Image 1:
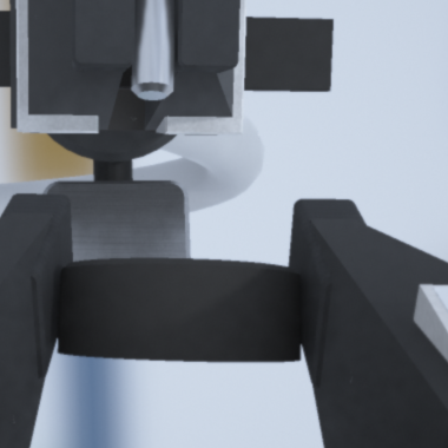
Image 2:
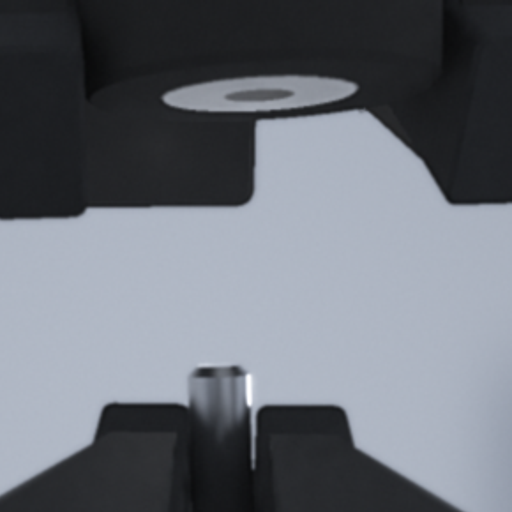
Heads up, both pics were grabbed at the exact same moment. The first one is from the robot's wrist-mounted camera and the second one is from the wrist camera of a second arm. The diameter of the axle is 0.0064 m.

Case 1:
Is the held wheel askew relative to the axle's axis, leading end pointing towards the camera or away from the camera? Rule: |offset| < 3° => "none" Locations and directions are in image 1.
none

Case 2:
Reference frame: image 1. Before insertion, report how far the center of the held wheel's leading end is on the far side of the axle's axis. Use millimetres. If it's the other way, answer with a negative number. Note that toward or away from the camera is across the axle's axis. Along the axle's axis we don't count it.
1

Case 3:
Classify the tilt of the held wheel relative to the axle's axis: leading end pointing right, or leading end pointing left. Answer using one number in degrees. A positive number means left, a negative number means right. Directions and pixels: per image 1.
0

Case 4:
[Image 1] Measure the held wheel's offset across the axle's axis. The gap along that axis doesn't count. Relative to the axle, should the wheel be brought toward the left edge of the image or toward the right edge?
It should be brought toward the left edge.

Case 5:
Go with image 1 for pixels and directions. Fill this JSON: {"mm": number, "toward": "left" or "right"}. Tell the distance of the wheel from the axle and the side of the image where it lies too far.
{"mm": 5, "toward": "right"}

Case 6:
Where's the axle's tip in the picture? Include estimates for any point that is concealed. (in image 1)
[152, 95]

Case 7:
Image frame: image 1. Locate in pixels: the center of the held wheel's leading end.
[179, 268]

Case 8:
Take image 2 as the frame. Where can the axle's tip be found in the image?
[218, 364]

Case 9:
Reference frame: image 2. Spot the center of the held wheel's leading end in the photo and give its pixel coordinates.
[259, 95]

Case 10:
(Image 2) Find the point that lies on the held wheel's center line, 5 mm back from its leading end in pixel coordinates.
[257, 41]

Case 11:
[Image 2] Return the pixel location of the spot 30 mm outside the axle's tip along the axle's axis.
[209, 53]

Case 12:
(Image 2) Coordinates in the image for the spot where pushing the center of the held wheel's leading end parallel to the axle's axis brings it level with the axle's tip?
[265, 363]

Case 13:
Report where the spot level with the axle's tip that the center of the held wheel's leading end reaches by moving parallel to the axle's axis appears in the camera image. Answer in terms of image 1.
[182, 97]
